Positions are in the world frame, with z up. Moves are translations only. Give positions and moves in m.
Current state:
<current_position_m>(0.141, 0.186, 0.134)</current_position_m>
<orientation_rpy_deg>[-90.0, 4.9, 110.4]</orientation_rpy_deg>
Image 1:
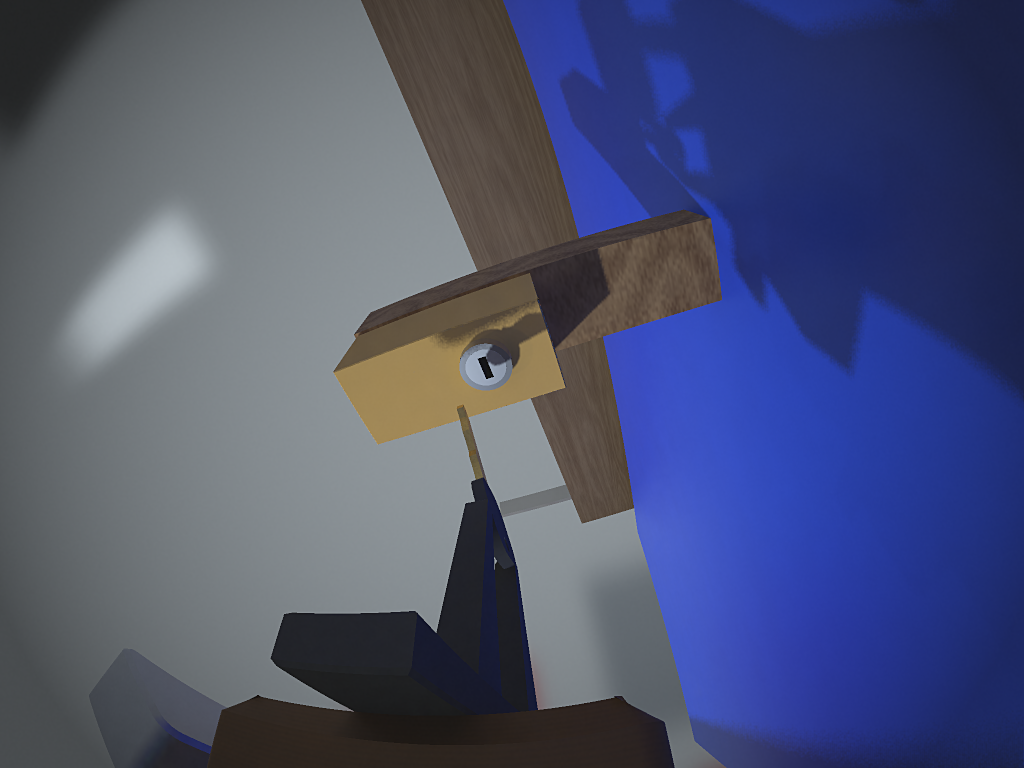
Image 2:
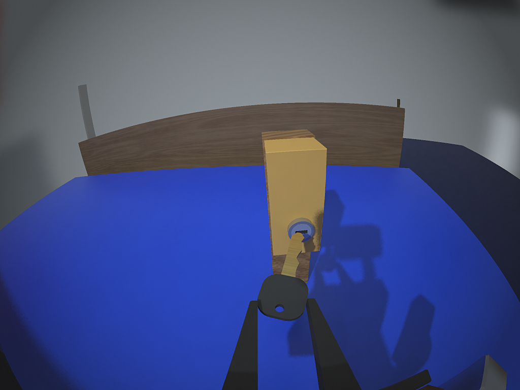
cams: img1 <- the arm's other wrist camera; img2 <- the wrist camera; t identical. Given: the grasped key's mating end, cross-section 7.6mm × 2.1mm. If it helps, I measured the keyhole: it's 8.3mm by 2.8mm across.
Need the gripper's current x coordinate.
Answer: 0.141
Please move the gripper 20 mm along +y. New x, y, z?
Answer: (0.141, 0.206, 0.134)
